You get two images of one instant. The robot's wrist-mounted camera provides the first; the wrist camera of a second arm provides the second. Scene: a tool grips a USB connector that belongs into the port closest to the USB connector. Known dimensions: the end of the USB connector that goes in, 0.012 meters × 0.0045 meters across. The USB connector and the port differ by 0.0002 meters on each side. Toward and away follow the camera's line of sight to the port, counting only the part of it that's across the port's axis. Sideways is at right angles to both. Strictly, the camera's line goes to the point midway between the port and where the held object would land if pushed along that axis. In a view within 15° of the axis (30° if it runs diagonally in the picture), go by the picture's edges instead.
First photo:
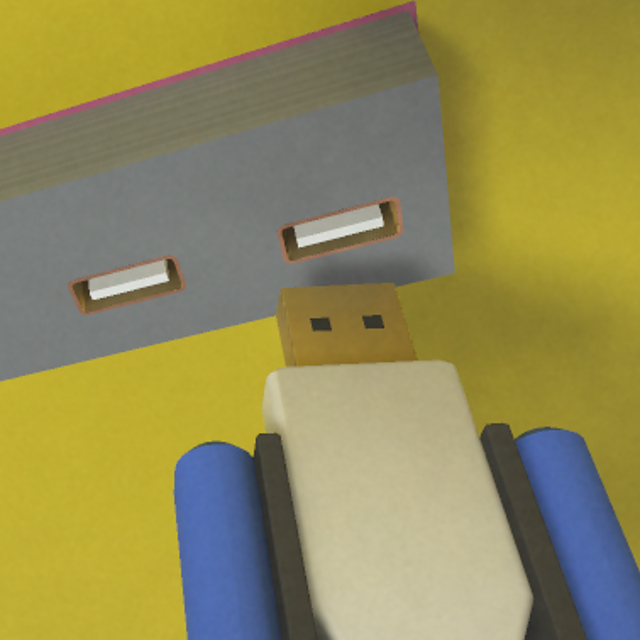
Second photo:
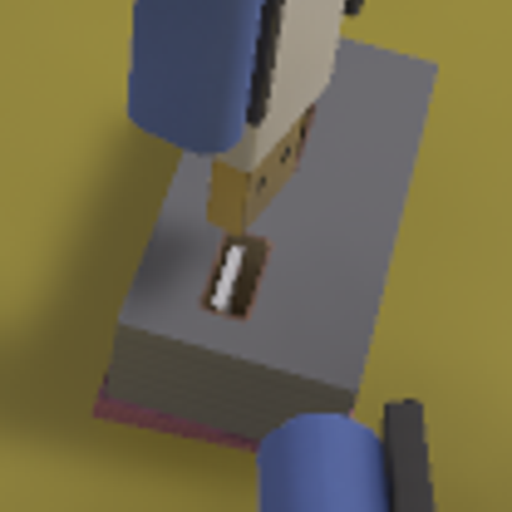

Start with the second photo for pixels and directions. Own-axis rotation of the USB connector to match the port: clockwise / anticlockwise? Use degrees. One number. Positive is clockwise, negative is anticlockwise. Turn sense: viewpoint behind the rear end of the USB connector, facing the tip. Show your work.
Across its tip, its midline runs from [231, 190] to [267, 207]
Matched to the port, that would run from [229, 193] to [269, 203]
So it's rolled about 16° clockwise
Answer: -16

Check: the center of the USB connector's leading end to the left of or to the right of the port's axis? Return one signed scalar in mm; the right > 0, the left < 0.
-0.5

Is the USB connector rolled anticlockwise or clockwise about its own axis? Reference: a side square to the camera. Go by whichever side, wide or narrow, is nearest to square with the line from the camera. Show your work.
Across its tip, its midline runs from [231, 190] to [267, 207]
Square to the camera, that would run from [229, 195] to [269, 201]
So it's rolled about 23° clockwise
Answer: Clockwise

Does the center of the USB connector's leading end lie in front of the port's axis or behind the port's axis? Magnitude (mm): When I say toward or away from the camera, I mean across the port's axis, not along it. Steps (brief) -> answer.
The second photo: tip at [249, 198], port at [236, 274]
The first photo: tip at [333, 298], port at [340, 231]
Let g be the gap along the axis, d the offset away from the second photo's camera, and s the offset to the right in the second photo
s ≈ -0.5 mm
In the second photo it looks 8.3 mm out along the axis: 0.68 g + 0.73 d = 8.3
In the first photo it looks -2.5 mm across the axis (right is positive): -1.0 d - 0.01 s = -2.5
Solving: g = 9.5 mm, d = 2.5 mm
Answer: 2.5 mm behind

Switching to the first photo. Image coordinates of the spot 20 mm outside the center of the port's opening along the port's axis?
[375, 359]

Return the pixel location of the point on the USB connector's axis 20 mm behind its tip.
[371, 450]

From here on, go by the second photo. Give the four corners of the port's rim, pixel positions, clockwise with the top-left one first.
[228, 230], [270, 242], [245, 319], [201, 307]

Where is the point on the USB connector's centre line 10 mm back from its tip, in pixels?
[260, 130]

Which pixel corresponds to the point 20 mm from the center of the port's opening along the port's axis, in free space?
[267, 144]

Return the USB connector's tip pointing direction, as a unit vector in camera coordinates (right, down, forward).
[-0.08, 0.65, 0.75]

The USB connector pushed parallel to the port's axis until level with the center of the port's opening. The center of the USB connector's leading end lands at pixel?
[235, 257]

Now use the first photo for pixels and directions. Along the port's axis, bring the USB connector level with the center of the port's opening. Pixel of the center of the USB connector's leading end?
[319, 241]
